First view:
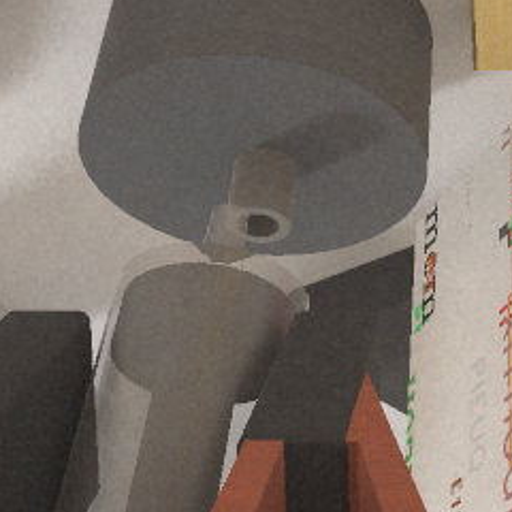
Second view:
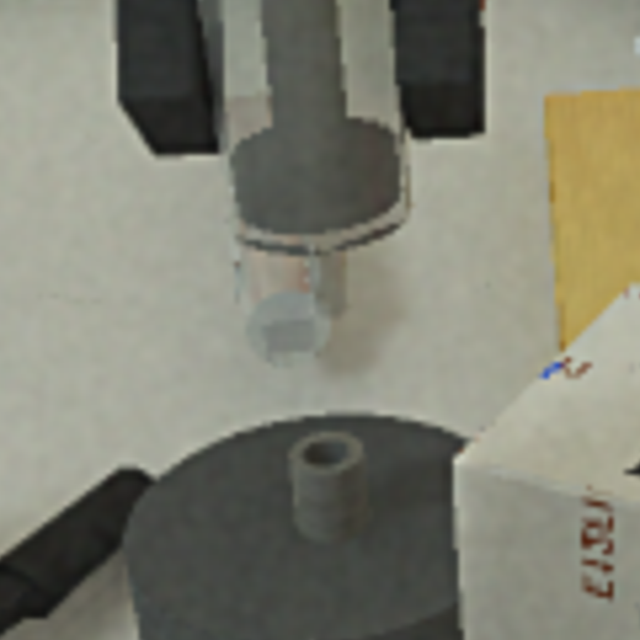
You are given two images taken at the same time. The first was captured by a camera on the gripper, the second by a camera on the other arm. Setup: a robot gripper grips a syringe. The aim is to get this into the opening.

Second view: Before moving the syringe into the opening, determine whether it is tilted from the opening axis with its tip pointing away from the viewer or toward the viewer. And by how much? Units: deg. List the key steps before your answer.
Tip at [330, 310]
30 mm back along its center line: [302, 51]
If it were straight, that would be at [305, 59]
The difference has a component of 8.8 px away from the viewer
At about 3.85 px/mm, that's 8.8 / 3.85 = 2.3 mm
Its back end leans asin(2.3 / 30) = 4° that way, so its tip points toward the viewer
So: 4° toward
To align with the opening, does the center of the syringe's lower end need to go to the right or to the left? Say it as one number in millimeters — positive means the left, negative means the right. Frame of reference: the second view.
2.2
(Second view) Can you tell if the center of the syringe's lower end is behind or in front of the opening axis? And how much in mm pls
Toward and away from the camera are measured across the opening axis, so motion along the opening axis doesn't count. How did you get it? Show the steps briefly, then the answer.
The second view: tip at [330, 310], opening at [326, 452]
The first view: tip at [230, 214], opening at [257, 225]
Let g be the gap along the axis, d the offset away from the second view's camera, and s the offset to the right in the second view
s ≈ 2.2 mm
In the second view it looks 16.2 mm out along the axis: 0.84 g + 0.54 d = 16.2
In the first view it looks -0.9 mm out along the axis: 0.85 g - 0.5 d - 0.17 s = -0.9
Solving: g = 8.9 mm, d = 16.2 mm
So: 16.2 mm behind
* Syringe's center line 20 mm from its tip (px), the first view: [199, 367]
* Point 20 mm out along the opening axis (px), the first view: [237, 366]
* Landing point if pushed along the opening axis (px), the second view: [337, 376]
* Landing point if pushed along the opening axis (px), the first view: [240, 152]
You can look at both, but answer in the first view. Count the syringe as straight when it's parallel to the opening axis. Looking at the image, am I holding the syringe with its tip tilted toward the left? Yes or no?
No
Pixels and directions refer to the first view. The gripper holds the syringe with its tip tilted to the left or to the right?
The tip is tilted to the right.
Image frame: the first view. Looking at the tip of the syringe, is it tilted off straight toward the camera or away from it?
Away
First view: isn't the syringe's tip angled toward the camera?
no
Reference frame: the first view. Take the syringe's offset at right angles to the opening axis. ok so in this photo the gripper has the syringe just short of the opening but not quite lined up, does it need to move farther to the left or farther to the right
farther to the right
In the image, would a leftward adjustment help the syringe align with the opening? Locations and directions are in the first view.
No
